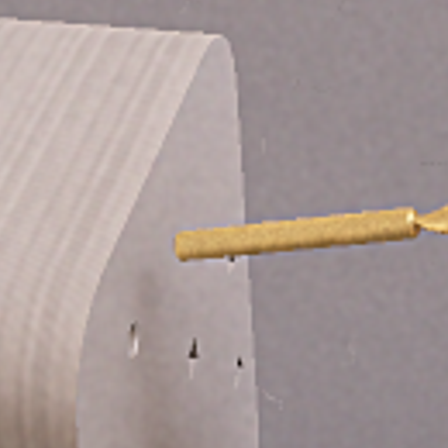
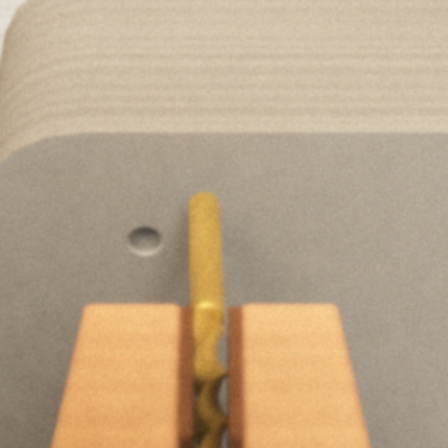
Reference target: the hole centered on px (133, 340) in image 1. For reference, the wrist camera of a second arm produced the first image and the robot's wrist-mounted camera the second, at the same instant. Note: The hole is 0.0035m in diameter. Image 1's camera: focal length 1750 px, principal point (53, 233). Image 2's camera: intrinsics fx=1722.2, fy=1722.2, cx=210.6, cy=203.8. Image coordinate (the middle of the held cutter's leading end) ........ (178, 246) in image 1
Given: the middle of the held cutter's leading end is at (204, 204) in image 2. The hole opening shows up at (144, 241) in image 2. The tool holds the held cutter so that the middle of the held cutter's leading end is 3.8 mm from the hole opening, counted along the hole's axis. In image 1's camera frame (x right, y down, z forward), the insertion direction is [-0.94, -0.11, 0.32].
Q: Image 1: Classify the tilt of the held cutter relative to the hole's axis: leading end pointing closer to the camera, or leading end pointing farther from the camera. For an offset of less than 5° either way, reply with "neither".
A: Farther
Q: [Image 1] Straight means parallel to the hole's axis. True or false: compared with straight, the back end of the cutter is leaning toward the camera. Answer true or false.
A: true
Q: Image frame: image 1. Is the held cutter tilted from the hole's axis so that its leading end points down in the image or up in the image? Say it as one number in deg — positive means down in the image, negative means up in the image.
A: 11
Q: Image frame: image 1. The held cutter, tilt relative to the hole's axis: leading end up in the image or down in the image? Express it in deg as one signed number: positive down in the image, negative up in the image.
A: 11
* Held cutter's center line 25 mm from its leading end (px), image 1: (413, 223)
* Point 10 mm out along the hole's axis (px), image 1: (225, 352)
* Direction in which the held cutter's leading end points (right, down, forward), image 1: [-0.89, 0.10, 0.45]
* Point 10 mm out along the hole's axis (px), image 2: (142, 302)
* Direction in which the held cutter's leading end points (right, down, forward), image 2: [-0.02, -0.41, 0.91]
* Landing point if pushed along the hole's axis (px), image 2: (204, 182)
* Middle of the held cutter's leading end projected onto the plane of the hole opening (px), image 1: (143, 242)
